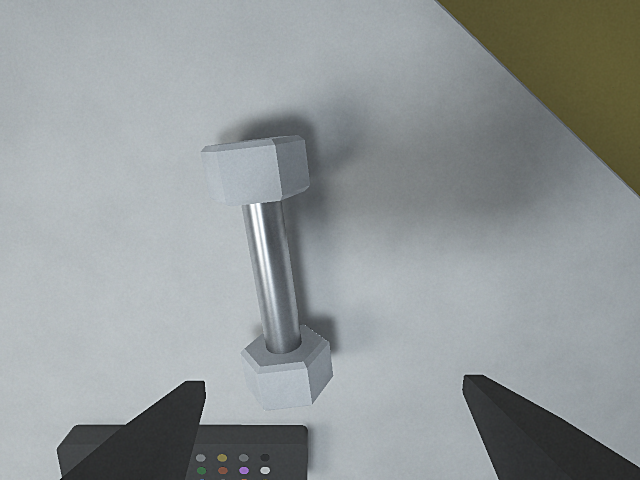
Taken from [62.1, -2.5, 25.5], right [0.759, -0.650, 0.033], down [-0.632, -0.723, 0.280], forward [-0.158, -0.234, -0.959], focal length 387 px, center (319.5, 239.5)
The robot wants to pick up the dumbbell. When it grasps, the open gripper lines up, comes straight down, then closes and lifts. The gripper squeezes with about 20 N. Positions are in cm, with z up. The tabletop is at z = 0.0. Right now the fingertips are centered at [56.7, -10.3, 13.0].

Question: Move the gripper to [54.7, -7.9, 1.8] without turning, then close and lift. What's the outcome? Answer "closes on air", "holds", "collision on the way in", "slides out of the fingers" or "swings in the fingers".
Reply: holds
